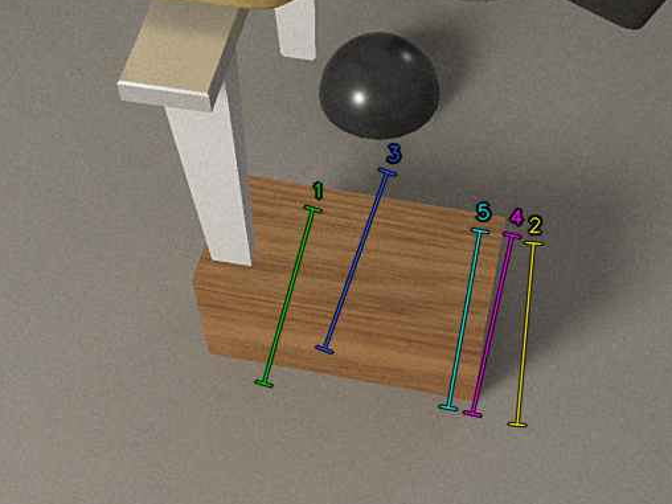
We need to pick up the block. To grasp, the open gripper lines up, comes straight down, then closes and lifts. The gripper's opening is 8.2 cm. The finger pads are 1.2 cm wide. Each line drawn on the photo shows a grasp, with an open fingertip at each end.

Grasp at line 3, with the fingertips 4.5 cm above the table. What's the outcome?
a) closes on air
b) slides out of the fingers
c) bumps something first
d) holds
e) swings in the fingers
d
